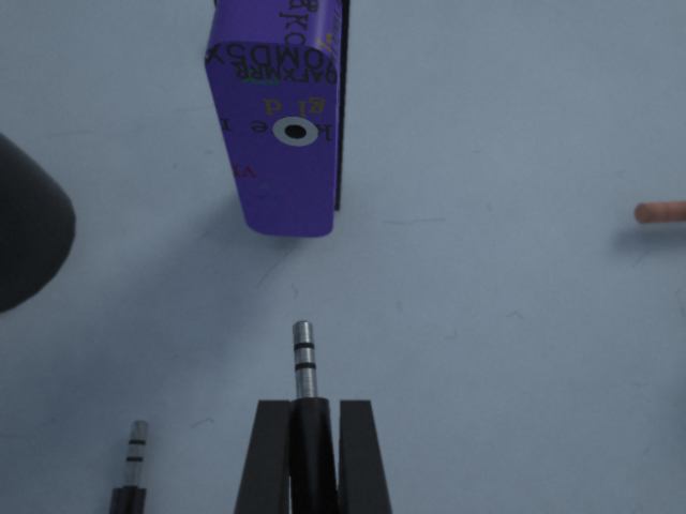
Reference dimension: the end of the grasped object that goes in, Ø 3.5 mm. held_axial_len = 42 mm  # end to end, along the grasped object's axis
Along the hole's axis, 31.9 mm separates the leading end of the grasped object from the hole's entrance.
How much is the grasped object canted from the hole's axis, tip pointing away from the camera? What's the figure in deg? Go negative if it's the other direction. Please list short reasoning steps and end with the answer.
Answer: If it were straight, the grasped object would be seen about 71° from end-on
It's seen about 66° from end-on
Its tail end leans 71 - 66 = 5° nearer to the camera, so its tip points further from the camera
Answer: +5
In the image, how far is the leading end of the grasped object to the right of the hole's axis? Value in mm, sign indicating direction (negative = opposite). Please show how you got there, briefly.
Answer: Tip at (302,323), hole at (295,131)
Gap along the axis ≈ 31.9 mm
Pushed straight in, it lands at (315,171)
Its miss has a component of 24.0 px to the right
Scale that way ≈ 5.29 px/mm
Offset = 24.0 / 5.29 = 4.5 mm
Answer: +4.5
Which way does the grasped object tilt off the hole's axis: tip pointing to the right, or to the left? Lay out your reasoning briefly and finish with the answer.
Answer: Tip at (302,323)
20 mm back along its center line: (310,441)
If it were straight, that would be at (291,444)
The difference has a component of 18.1 px to the right
At about 6.41 px/mm, that's 18.1 / 6.41 = 2.8 mm
Its tail end leans asin(2.8 / 20) = 8° that way, so its tip points to the left
Answer: left
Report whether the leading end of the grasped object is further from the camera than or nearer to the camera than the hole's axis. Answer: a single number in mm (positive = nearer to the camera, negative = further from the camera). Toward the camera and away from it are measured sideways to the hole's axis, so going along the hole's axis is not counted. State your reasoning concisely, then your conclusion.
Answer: Tip at (302,323), hole at (295,131)
Gap along the axis ≈ 31.9 mm
Pushed straight in, it lands at (315,171)
Its miss has a component of 37.4 px further from the camera
Scale that way ≈ 3.21 px/mm
Offset = 37.4 / 3.21 = 11.7 mm
Answer: -11.7
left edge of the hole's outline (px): (284,130)
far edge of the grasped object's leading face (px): (302,326)
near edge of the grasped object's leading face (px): (302,320)
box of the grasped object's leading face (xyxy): [295, 320, 309, 326]
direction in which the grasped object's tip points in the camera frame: [-0.10, -0.86, 0.51]
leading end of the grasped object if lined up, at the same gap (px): (277,296)
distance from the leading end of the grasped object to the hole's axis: 12.5 mm
